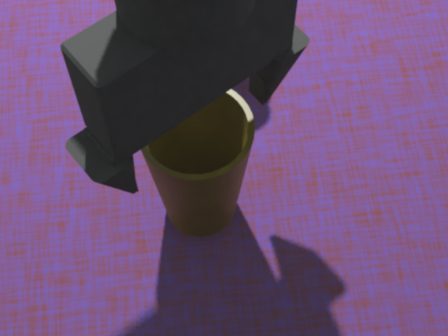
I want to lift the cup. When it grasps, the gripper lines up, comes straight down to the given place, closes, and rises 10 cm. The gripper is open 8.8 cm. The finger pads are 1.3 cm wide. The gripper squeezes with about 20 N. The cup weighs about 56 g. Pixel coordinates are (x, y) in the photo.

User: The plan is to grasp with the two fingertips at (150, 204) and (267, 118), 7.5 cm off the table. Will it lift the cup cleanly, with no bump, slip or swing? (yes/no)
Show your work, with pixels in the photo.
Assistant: Way in: clear.
The fingers overlap it by 2.1 cm from their tips.
Width at the pads: 6.4 cm
Once gripped, the pads press on it about 10° from head-on.
Weight: about 56 g
Center of mass: (198, 171), 1.2 cm horizontally from the middle of where it's gripped
The pads can hold that.
Answer: yes
